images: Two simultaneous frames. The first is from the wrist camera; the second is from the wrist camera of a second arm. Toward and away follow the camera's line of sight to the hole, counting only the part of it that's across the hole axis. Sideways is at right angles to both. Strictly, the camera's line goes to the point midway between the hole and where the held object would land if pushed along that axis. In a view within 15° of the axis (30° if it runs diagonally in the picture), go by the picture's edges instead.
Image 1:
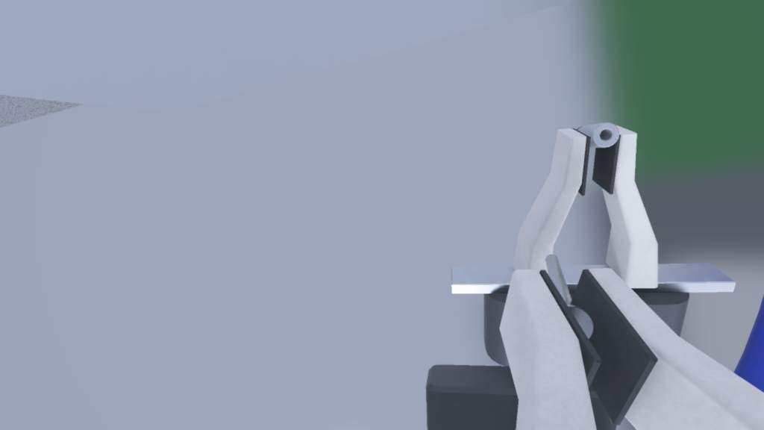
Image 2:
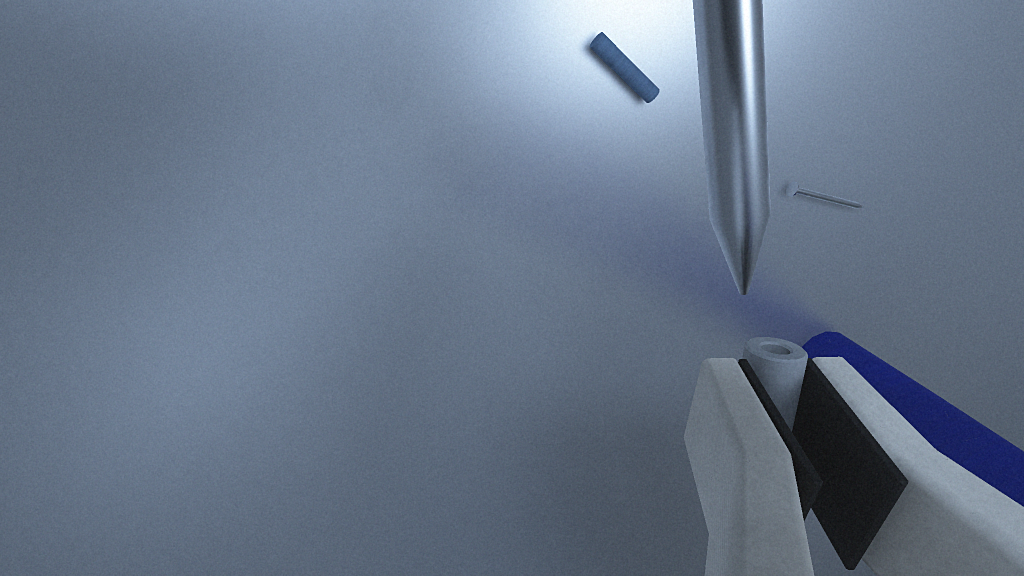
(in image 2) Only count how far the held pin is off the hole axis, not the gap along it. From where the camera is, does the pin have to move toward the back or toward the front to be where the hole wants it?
back

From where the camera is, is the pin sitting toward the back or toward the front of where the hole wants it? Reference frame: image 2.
front

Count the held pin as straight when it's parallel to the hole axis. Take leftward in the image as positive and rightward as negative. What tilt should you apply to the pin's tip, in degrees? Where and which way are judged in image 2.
10.3°

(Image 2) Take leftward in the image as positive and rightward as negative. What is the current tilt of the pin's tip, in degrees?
-10.3°

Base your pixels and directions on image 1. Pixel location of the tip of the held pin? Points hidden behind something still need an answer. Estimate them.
(550, 255)

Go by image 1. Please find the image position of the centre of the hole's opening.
(606, 134)

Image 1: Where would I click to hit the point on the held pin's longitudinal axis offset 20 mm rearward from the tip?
(555, 271)

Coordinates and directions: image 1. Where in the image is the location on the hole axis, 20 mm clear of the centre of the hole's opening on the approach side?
(630, 132)

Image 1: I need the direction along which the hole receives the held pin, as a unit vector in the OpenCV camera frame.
[0.15, -0.17, 0.97]

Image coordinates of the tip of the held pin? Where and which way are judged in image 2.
(743, 293)

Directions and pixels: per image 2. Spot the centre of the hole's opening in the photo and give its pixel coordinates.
(775, 347)

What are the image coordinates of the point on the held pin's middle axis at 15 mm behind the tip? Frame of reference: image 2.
(732, 97)

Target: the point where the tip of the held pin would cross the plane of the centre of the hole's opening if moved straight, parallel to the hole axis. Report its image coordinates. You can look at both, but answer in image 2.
(703, 542)

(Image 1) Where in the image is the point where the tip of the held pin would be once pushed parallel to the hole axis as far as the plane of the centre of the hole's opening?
(533, 239)
